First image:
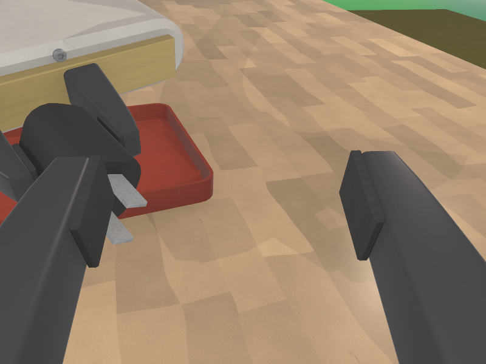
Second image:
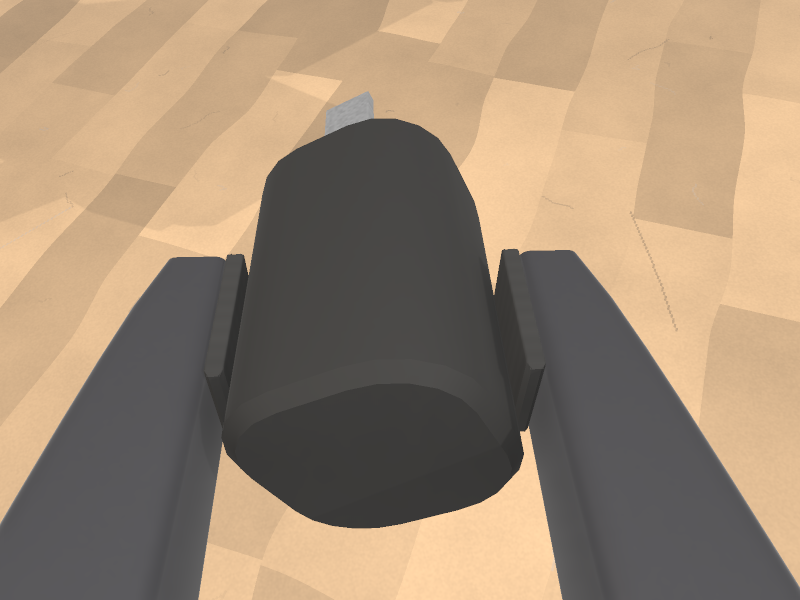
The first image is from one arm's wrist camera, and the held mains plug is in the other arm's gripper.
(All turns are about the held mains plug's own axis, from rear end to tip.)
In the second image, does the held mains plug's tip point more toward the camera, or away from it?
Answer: Away

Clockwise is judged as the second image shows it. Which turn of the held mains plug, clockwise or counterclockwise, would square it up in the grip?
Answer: Clockwise

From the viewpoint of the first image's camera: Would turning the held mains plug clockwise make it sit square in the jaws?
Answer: No

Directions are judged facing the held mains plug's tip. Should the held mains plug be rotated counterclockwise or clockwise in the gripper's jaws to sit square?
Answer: Counterclockwise

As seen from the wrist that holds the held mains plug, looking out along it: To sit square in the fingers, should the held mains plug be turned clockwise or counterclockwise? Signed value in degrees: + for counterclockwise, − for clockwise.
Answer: -26.4
